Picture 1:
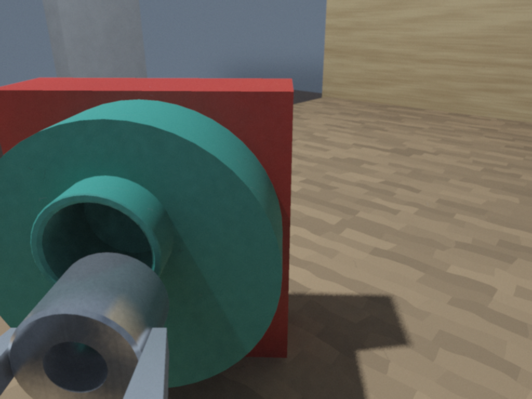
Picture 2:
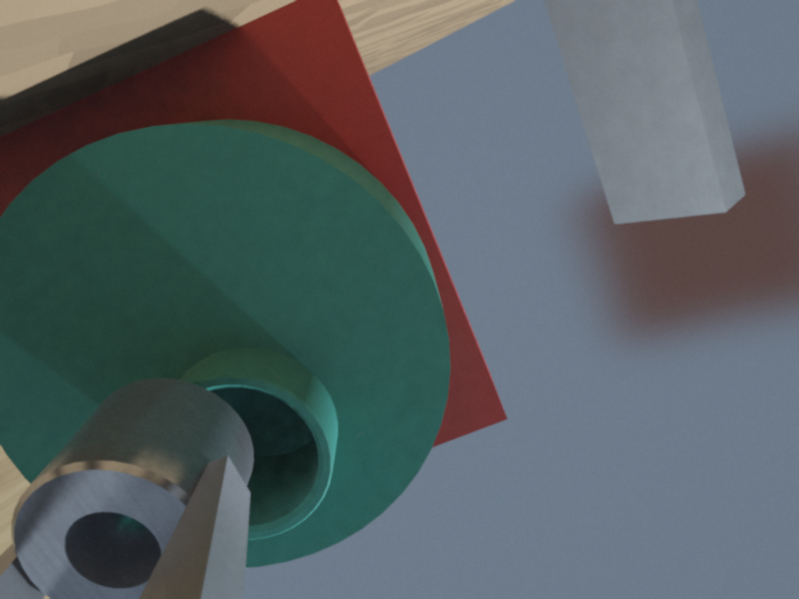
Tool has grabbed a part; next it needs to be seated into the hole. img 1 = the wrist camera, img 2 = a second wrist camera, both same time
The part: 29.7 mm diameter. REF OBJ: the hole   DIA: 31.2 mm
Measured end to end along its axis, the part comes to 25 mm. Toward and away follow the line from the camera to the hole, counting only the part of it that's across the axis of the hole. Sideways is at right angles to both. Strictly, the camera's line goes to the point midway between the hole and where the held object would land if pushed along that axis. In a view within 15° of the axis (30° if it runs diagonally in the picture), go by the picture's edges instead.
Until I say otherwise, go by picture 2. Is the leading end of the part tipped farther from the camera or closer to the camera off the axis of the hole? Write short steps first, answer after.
Leading end at (171, 451)
20 mm back along its center line: (127, 527)
If it were straight, that would be at (128, 521)
The difference has a component of 6.4 px farther from the camera
At about 5.52 px/mm, that's 6.4 / 5.52 = 1.2 mm
Its rear end leans asin(1.2 / 20) = 3° that way, so its leading end points closer to the camera
Answer: Closer
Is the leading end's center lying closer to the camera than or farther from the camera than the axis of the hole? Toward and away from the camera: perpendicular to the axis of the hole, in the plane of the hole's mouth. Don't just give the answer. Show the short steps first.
Picture 2: leading end at (171, 451), hole at (238, 462)
Picture 1: leading end at (114, 301), hole at (95, 254)
Let g be the gap along the axis, d the offset away from picture 2's camera, and s the offset to the right in picture 2
s ≈ -12.0 mm
In picture 2 it looks 2.1 mm out along the axis: 0.56 g + 0.83 d + 0.07 s = 2.1
In picture 1 it looks 7.2 mm out along the axis: 0.62 g - 0.77 d - 0.14 s = 7.2
Solving: g = 7.2 mm, d = -1.3 mm
Answer: Closer
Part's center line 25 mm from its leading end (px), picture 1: (75, 367)
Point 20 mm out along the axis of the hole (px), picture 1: (60, 298)
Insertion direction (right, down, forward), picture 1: [0.04, -0.39, 0.92]
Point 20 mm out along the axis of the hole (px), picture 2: (211, 527)
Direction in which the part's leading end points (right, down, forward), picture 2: [0.00, -0.35, 0.94]
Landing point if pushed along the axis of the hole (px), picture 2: (183, 431)
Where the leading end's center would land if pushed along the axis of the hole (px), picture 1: (123, 285)
